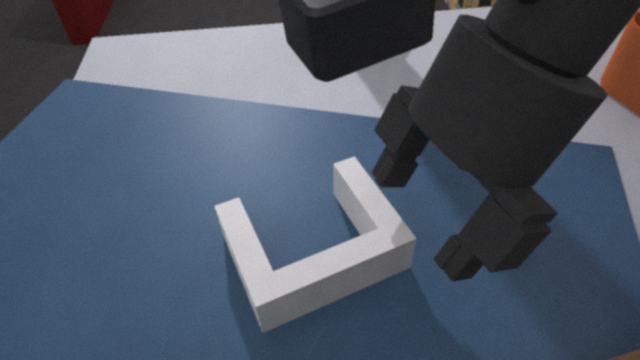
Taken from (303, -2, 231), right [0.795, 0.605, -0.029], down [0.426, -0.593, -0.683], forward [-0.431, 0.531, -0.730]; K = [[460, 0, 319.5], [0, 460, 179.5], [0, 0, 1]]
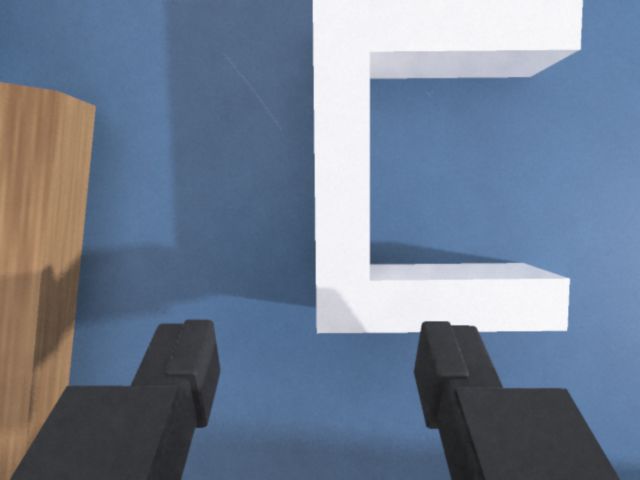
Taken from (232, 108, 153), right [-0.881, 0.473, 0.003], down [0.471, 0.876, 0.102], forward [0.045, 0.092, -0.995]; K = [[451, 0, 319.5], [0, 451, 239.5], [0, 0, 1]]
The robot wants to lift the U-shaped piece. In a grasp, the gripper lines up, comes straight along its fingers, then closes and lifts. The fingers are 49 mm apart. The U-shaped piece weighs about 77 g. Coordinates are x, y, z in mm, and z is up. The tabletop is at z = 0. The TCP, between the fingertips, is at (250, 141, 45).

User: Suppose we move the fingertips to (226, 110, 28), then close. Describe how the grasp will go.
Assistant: It's held firmly, and lifts cleanly.

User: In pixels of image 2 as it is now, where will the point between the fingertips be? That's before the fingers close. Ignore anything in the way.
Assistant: (342, 191)

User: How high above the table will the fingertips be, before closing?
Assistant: 28 mm

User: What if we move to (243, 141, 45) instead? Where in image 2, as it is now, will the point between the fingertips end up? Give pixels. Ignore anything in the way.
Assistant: (342, 333)

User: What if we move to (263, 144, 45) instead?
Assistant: (277, 384)
